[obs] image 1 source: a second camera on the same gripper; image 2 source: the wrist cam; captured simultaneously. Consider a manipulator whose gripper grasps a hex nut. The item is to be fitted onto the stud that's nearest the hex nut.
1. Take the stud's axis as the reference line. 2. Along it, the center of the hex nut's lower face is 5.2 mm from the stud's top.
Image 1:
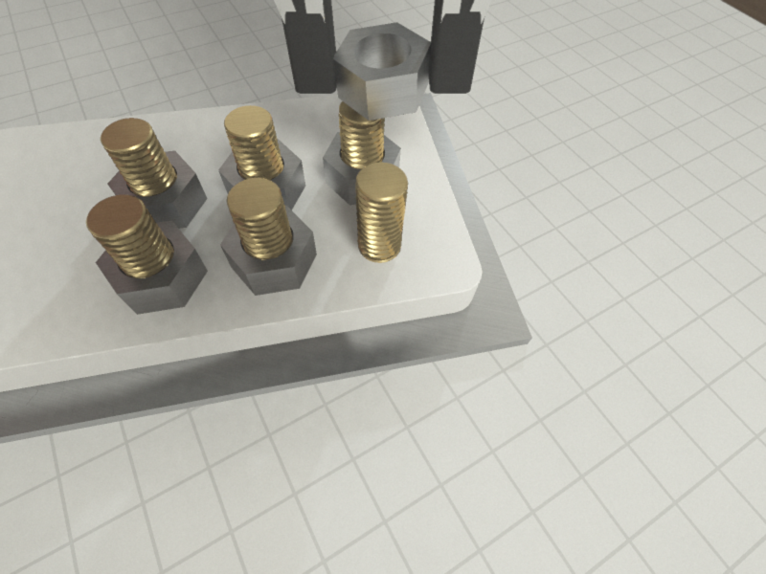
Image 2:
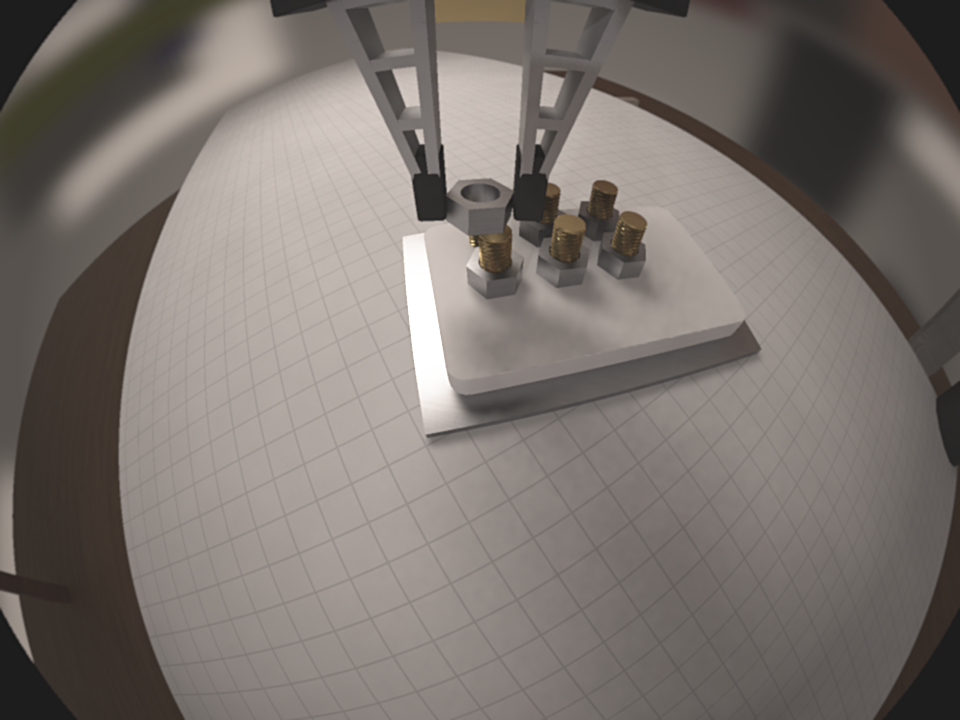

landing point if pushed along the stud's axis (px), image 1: [383, 109]
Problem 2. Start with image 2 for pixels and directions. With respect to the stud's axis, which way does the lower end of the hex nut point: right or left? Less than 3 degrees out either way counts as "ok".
left
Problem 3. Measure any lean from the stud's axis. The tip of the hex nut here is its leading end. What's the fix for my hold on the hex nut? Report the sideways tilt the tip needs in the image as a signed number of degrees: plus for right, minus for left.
4.0°
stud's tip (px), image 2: [495, 230]
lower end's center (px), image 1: [383, 91]
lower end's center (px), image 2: [479, 218]
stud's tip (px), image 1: [361, 107]
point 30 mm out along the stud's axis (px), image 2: [495, 152]
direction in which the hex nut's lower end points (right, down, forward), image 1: [0.04, 0.49, 0.87]
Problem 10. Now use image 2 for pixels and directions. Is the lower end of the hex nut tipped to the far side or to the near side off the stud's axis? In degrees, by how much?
near side, 1.4 degrees
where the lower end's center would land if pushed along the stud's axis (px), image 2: [479, 230]
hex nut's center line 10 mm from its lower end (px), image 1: [382, 51]
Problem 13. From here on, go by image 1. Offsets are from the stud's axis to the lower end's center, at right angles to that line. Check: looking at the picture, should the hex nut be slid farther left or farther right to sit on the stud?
Farther left
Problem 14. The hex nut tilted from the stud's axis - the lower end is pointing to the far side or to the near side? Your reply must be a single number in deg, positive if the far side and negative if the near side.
1.4
